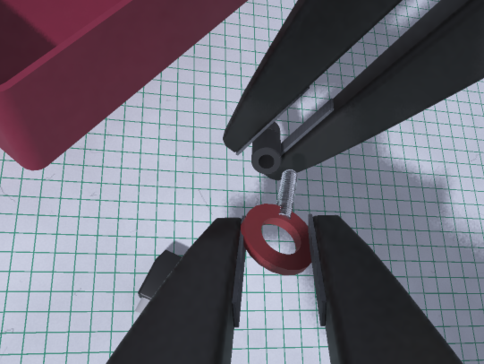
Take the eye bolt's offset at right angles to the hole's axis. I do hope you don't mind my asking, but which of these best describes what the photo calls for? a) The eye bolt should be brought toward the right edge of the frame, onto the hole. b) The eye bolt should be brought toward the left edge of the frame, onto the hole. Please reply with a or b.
b
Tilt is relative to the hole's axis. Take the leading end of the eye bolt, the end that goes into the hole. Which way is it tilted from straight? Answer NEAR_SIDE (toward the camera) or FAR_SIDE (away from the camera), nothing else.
NEAR_SIDE
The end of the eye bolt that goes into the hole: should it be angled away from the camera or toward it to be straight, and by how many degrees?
Away from the camera, 7°
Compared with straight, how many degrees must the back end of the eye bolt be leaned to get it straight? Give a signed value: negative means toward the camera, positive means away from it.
-7°
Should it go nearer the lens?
No
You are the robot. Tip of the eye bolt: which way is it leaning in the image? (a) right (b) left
a
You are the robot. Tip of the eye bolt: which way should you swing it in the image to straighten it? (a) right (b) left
b
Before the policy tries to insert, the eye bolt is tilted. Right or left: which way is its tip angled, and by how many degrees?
Right, 8 degrees
